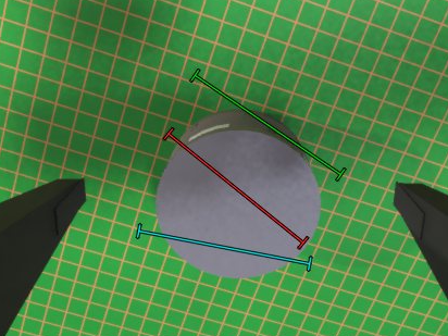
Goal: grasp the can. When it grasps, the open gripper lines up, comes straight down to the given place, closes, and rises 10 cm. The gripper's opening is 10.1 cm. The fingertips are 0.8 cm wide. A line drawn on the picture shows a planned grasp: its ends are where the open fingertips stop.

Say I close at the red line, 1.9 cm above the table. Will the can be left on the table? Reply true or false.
false
